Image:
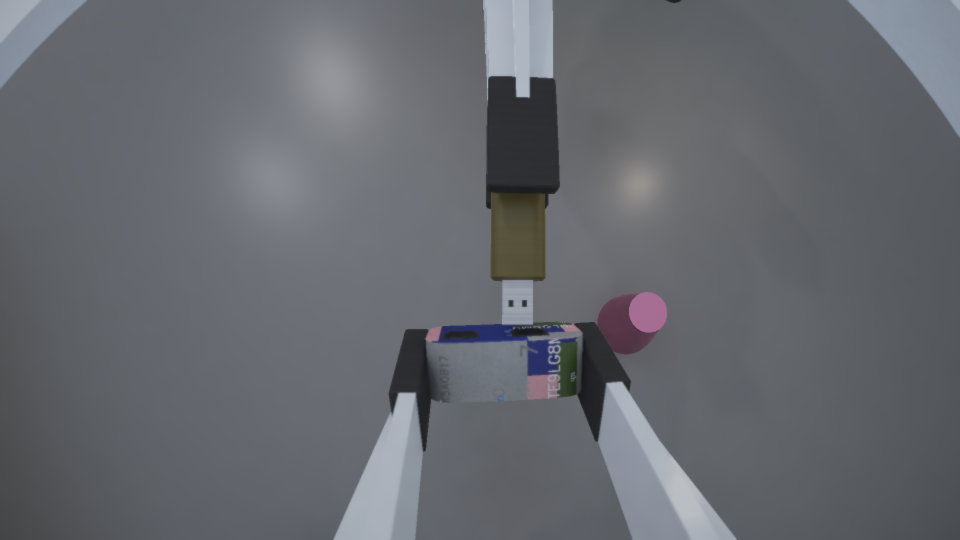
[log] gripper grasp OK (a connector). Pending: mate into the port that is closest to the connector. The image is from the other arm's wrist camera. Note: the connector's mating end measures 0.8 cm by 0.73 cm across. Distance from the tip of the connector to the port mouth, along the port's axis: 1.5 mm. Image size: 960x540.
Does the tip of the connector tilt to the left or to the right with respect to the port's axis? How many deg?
1° left
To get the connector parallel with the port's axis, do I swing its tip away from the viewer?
yes
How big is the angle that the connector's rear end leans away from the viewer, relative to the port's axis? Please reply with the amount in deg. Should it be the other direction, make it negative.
11
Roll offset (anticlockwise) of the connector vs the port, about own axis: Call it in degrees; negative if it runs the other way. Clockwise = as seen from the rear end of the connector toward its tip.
-8
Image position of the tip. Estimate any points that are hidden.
(517, 324)
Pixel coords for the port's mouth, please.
(529, 332)
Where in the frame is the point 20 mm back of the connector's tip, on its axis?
(518, 250)
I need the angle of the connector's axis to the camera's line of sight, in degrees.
88
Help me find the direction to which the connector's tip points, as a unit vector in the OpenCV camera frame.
[-0.01, 0.99, -0.10]
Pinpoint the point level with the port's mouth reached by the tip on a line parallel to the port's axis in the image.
(517, 330)
